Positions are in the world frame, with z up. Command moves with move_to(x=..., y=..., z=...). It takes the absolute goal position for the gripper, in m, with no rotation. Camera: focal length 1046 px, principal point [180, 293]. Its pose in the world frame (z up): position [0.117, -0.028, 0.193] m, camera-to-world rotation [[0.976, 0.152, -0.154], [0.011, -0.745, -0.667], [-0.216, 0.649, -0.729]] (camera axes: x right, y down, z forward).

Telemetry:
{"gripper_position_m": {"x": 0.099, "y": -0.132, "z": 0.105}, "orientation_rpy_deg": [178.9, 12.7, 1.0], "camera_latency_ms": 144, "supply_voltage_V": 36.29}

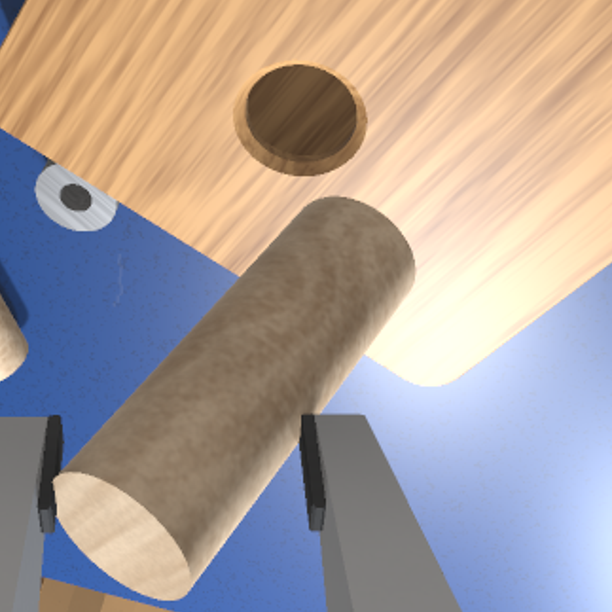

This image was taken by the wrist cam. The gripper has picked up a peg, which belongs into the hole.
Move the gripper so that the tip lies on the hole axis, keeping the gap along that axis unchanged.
move_to(x=0.085, y=-0.137, z=0.105)
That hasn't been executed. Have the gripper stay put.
move_to(x=0.099, y=-0.132, z=0.105)
